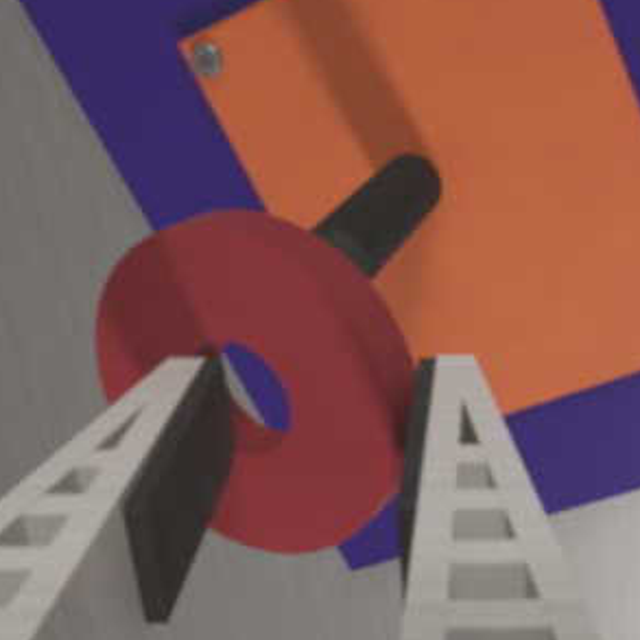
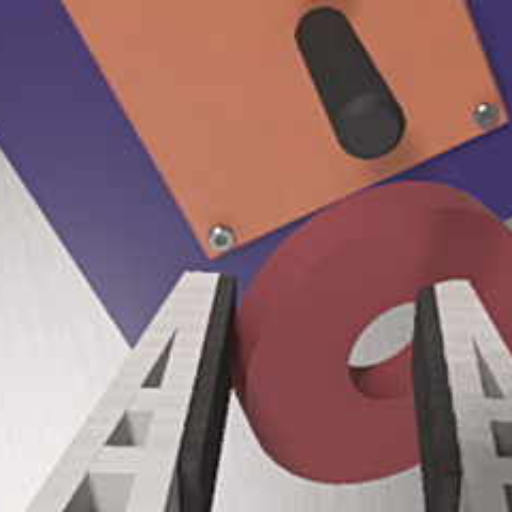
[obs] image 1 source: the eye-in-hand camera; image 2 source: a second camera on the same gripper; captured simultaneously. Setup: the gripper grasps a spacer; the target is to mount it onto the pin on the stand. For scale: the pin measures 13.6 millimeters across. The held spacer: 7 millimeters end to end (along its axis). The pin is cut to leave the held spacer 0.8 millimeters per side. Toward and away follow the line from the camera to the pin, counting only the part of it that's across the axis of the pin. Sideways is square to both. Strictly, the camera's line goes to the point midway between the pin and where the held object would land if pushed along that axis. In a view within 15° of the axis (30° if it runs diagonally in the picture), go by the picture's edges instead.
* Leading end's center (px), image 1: (272, 376)
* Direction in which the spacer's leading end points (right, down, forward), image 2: [-0.41, -0.36, 0.84]

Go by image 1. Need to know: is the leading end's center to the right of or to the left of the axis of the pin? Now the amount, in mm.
Right, 11 mm

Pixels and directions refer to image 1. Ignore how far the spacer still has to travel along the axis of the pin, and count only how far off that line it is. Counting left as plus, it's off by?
-11 mm
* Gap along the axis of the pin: 49 mm

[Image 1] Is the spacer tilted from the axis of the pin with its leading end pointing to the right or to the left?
Right
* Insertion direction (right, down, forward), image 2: [-0.20, -0.36, 0.91]
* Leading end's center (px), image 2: (377, 319)
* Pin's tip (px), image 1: (327, 270)
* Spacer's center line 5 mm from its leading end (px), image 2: (394, 341)
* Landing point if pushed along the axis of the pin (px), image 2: (316, 154)
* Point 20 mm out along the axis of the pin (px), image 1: (282, 314)
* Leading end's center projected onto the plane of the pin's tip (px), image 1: (385, 250)
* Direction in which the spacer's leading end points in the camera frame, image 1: [0.39, -0.41, 0.83]
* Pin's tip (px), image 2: (373, 131)
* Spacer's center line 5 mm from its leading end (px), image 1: (248, 392)

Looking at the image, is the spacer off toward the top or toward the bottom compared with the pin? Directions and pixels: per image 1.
It's off toward the top of the image.

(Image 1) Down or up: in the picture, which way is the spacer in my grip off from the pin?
up

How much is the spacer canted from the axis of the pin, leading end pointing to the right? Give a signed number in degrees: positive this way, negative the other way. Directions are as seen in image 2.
-12

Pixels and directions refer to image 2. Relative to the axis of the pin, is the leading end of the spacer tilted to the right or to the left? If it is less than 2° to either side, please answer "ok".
Left
